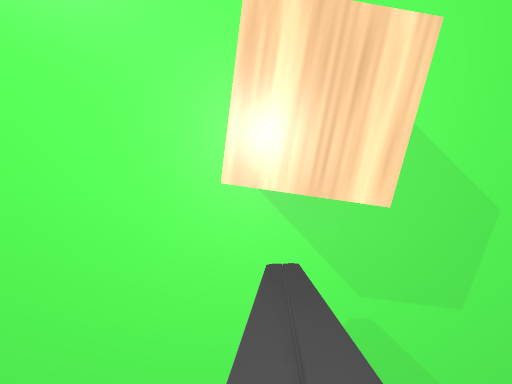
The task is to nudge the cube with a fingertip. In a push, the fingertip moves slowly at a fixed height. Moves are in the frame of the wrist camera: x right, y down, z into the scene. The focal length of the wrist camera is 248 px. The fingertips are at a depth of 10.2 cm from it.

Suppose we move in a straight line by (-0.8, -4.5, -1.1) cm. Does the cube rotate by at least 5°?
Yes.
